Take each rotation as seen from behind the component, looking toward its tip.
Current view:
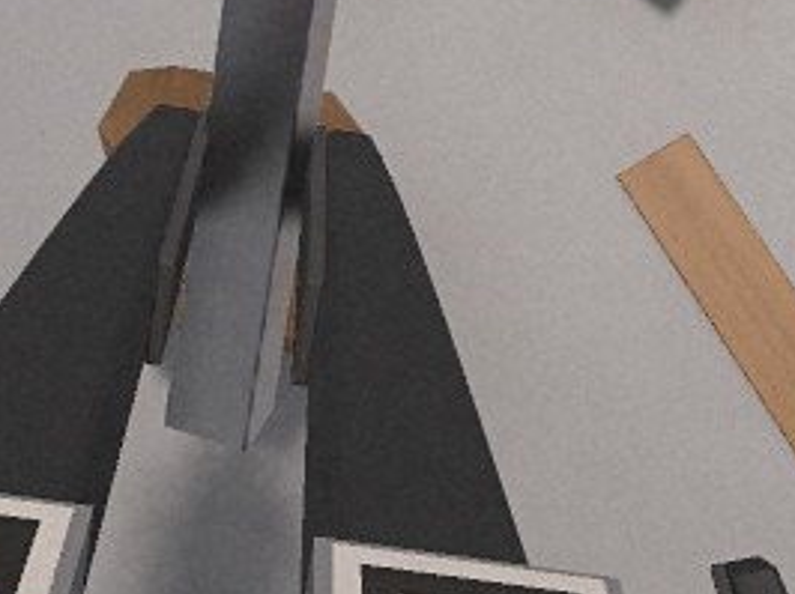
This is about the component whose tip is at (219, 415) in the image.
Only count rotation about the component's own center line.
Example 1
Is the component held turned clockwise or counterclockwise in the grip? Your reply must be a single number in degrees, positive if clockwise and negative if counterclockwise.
+16
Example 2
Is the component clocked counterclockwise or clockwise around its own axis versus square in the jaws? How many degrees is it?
Clockwise, 16°
